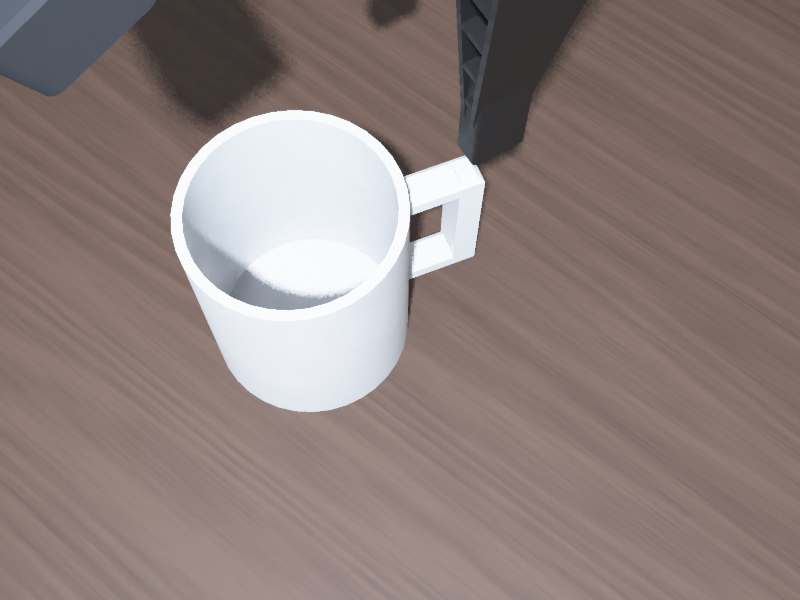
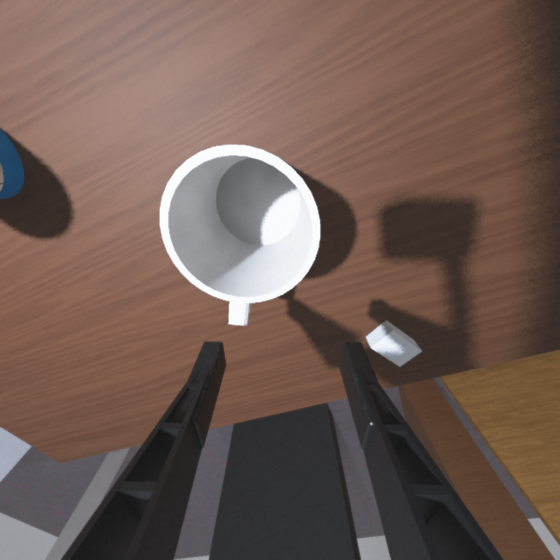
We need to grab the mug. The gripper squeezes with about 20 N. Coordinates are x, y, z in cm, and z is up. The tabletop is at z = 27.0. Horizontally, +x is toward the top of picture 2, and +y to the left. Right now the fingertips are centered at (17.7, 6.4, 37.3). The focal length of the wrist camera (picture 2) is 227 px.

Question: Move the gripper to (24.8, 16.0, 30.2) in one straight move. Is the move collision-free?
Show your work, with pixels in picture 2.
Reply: Path of the gripper's tip: (282, 354) to (141, 198)
Height above the table: 10.3 cm to 3.2 cm
After 4.5 cm, a finger hits the mug at (285, 290).
Answer: No
